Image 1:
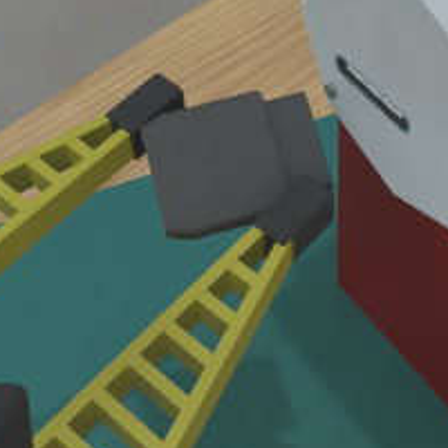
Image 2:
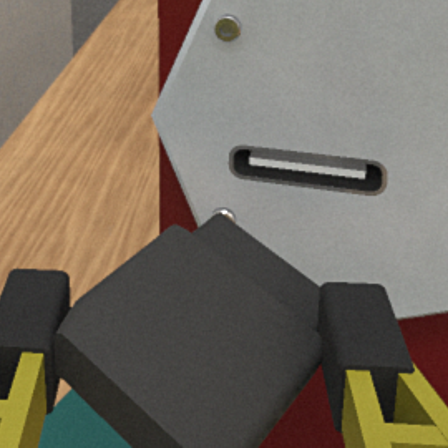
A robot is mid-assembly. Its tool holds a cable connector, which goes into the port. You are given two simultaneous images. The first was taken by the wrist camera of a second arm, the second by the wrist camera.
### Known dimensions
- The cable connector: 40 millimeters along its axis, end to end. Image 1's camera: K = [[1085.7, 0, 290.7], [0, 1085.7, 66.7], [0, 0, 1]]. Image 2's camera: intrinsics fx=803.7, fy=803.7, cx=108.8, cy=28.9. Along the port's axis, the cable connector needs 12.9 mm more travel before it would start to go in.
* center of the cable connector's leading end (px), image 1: (318, 139)
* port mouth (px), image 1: (371, 93)
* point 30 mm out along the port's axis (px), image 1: (267, 158)
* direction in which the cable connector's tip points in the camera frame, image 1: [0.96, -0.24, 0.14]
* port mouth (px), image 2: (305, 170)
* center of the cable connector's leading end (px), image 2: (273, 263)
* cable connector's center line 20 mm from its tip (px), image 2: (206, 330)
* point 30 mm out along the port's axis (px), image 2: (286, 269)
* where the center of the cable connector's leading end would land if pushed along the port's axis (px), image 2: (282, 222)
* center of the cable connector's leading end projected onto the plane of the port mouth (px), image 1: (360, 113)
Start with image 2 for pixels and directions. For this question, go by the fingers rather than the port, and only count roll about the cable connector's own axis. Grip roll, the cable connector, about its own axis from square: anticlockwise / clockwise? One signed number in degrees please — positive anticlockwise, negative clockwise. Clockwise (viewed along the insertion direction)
-19
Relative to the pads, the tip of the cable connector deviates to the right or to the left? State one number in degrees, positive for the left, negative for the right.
-34
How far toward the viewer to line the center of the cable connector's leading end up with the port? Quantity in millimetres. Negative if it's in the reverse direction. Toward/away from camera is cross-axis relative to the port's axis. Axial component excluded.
11
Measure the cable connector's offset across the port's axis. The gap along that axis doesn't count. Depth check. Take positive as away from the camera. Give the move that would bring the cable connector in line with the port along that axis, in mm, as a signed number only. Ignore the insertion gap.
-11
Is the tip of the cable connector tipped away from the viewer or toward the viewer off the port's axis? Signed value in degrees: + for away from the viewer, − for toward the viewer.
-5
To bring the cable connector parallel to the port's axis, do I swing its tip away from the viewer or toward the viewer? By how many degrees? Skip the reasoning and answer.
5° away
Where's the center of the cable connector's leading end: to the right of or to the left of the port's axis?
left
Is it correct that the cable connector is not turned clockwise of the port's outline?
No
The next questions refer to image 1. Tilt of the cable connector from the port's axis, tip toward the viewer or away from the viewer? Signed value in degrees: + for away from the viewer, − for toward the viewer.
-13
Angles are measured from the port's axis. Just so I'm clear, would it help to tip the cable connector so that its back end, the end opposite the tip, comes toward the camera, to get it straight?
Yes
